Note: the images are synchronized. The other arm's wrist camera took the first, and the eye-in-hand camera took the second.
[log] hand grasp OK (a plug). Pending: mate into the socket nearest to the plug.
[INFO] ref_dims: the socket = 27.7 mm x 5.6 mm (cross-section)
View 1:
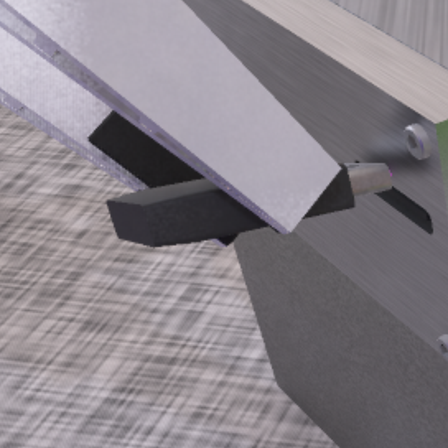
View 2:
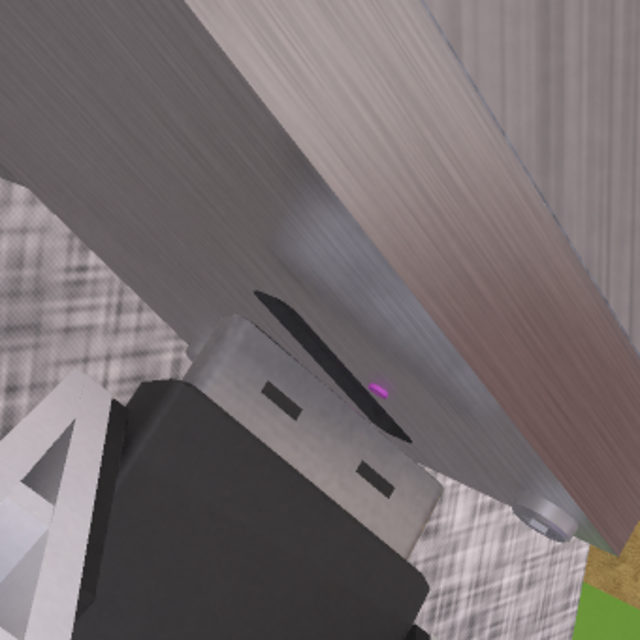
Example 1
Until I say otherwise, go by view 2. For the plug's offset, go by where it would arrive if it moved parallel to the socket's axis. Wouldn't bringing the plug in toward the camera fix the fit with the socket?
No
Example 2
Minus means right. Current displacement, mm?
-2 mm
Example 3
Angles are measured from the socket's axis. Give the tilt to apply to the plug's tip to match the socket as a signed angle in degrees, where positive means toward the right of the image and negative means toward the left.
+3°
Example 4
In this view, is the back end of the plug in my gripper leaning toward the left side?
No
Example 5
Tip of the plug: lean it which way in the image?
Right
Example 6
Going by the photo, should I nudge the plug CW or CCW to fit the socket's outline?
Nudge it 24° CW.
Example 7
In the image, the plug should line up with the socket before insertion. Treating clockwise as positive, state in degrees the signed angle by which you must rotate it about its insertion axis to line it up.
+24°
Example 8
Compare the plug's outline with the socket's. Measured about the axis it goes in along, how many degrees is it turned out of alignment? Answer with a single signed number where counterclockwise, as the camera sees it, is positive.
+24 degrees
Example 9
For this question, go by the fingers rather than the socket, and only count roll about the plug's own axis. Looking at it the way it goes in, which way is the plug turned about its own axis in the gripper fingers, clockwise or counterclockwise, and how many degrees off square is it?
7° clockwise
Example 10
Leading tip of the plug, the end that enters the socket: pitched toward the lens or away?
Away
